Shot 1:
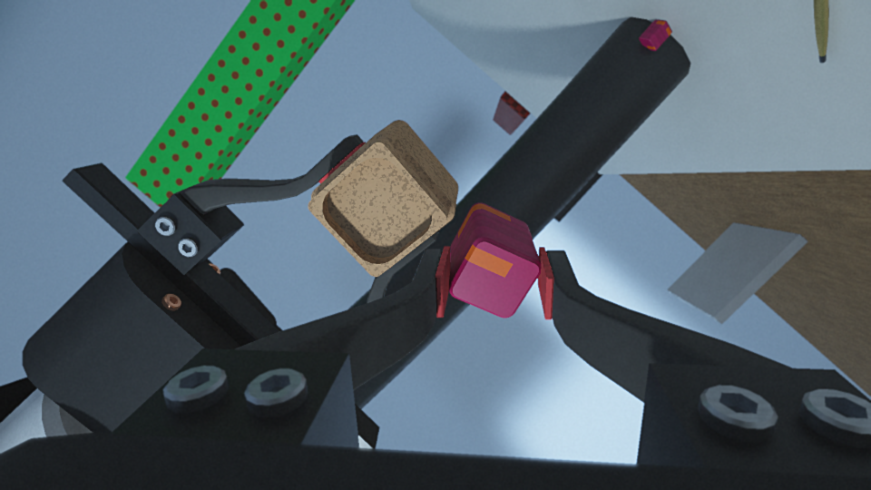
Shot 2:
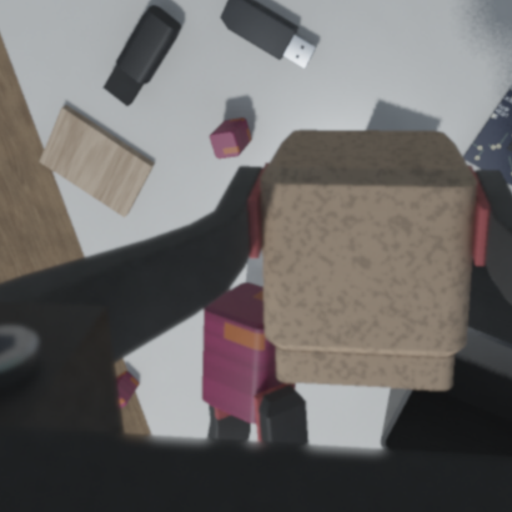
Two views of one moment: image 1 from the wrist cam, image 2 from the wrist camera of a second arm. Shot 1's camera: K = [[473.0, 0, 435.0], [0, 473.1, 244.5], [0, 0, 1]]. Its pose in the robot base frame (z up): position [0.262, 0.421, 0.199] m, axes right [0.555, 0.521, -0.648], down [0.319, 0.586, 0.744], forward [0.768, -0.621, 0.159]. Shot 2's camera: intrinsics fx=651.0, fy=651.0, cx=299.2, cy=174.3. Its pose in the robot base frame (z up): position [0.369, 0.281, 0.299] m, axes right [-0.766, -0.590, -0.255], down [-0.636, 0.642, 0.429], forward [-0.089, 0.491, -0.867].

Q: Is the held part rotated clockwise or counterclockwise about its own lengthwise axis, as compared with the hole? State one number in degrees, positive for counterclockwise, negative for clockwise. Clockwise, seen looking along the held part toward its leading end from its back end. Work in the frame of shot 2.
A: 24.1

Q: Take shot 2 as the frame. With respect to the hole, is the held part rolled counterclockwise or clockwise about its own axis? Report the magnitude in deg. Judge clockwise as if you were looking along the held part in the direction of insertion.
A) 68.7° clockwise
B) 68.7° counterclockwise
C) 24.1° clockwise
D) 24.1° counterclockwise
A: D

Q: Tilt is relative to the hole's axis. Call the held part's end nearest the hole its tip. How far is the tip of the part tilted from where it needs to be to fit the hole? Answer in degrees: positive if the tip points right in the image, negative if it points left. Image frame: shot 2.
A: +4.2°

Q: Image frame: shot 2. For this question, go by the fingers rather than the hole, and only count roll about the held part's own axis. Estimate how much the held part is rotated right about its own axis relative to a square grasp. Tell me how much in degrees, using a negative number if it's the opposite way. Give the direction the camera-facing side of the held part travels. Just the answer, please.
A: 27.8

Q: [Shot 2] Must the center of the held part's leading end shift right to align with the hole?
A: Yes

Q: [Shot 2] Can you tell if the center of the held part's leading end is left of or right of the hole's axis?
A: Left

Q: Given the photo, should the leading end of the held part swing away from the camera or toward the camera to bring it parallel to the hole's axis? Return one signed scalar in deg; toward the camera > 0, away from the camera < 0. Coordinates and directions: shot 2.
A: -0.2

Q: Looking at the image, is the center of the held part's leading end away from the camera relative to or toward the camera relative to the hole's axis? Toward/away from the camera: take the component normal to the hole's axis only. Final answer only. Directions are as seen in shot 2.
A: Away
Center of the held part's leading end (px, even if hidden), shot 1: (488, 237)
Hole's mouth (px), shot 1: (376, 213)
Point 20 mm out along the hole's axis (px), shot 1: (355, 244)
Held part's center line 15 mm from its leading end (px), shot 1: (493, 268)
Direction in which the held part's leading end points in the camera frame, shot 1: [0.04, -0.42, 0.91]
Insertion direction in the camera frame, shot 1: [0.09, -0.36, 0.93]
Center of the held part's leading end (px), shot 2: (253, 301)
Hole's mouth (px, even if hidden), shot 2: (364, 341)
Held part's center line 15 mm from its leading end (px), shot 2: (250, 373)
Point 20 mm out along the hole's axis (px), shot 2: (362, 451)
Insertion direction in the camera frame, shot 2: [-0.01, -0.96, -0.27]
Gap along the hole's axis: 2.7 mm
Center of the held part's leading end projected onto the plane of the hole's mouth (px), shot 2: (253, 288)
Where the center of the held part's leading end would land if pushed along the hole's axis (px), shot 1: (488, 233)

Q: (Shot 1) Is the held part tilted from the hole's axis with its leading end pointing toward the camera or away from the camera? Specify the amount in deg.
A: 2.5° toward
